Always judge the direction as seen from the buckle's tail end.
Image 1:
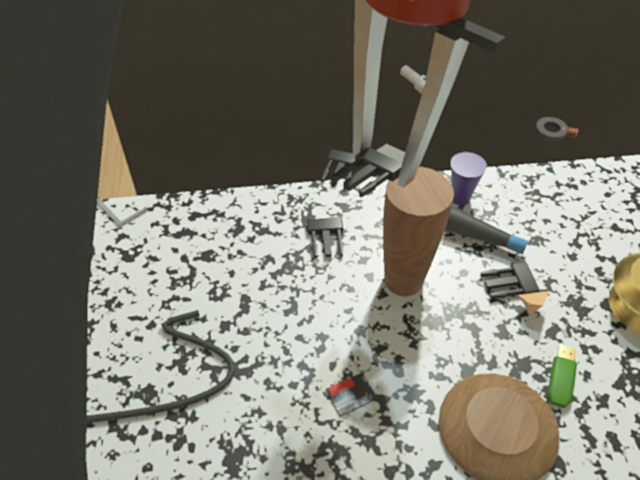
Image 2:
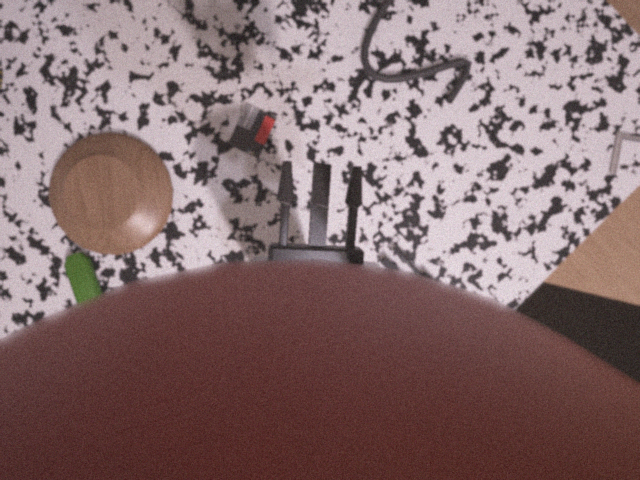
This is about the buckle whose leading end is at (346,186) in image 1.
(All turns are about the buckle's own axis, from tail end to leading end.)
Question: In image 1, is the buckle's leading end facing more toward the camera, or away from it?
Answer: Toward

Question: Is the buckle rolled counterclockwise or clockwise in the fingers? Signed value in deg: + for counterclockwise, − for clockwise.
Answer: -6

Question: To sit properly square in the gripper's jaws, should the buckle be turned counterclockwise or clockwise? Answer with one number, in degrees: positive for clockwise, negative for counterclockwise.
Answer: -6
